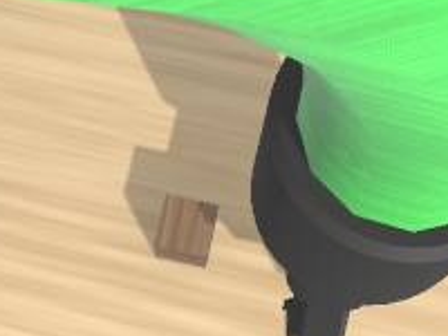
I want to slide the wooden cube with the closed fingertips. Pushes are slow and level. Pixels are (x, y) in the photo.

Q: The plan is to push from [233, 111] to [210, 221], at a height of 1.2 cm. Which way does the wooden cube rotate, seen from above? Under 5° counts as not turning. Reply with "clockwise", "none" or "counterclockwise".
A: clockwise
